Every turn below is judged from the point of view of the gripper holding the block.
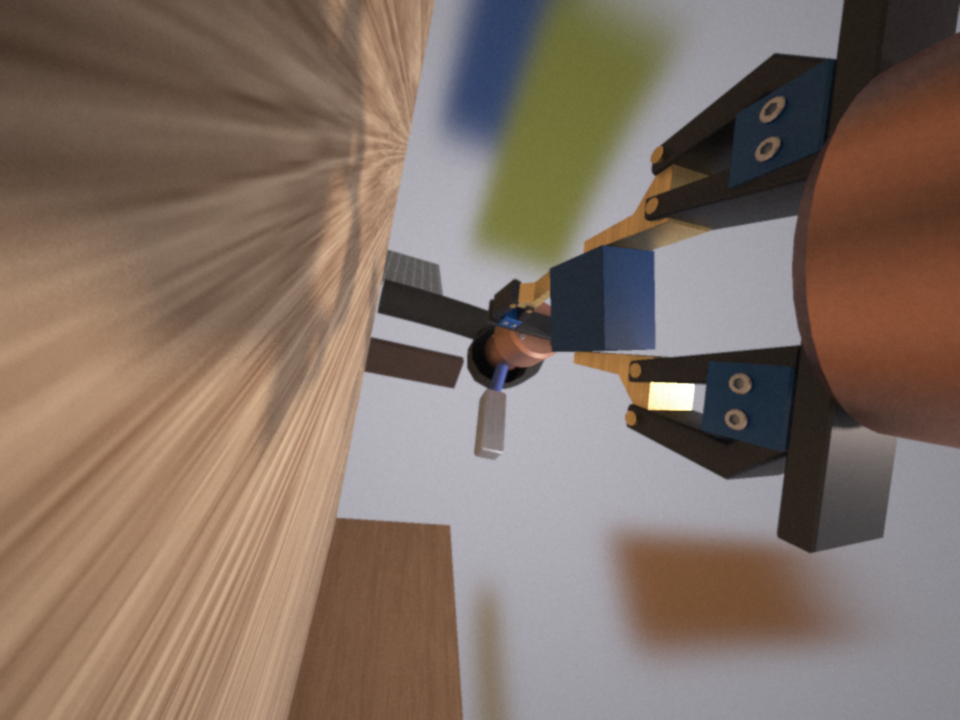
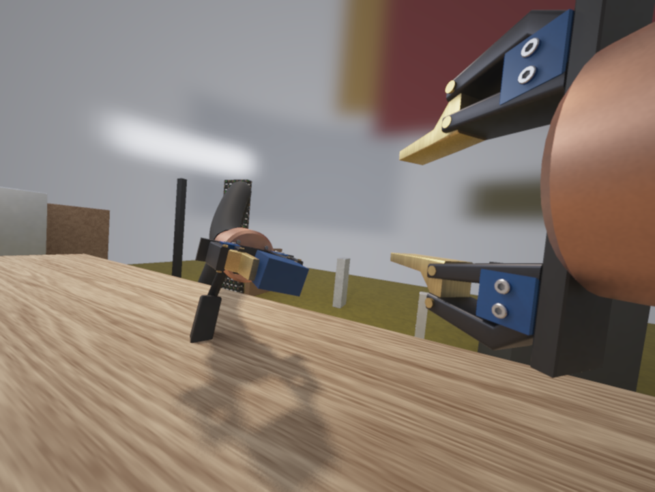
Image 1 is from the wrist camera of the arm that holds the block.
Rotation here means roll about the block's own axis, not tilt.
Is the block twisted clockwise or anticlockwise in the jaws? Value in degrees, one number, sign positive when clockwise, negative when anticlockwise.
-5.2
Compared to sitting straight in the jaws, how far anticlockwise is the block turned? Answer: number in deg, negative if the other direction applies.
5.2
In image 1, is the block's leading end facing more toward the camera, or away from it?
away
